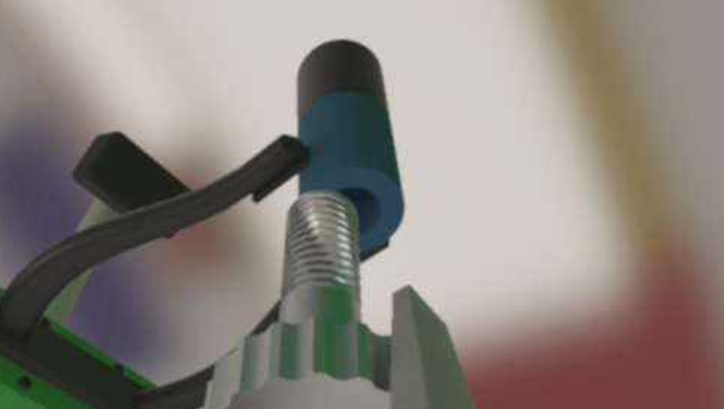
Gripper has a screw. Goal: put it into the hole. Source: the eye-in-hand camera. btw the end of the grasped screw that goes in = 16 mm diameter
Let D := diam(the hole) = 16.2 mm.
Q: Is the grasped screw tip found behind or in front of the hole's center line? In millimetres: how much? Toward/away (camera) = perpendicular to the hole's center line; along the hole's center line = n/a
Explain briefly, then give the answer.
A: Tip at (321, 218), hole at (351, 212)
Gap along the axis ≈ 32.3 mm
Pushed straight in, it lands at (317, 137)
Its miss has a component of 77.4 px toward the viewer
Scale that way ≈ 3.29 px/mm
Offset = 77.4 / 3.29 = 23.5 mm
Answer: 23.5 mm in front
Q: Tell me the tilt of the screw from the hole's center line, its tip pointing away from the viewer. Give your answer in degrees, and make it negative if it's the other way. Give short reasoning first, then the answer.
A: If it were straight, the screw would be seen about 38° from end-on
It's seen about 36° from end-on
Its rear end leans 38 - 36 = 2° toward the viewer, so its tip points away from the viewer
Answer: 2
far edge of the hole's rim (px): (352, 236)
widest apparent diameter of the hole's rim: 61 px
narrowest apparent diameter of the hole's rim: 49 px
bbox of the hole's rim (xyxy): [321, 187, 381, 236]
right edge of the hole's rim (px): (381, 209)
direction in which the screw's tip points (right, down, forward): [0.04, -0.72, 0.69]
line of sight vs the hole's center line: 37°
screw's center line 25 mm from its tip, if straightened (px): (325, 297)
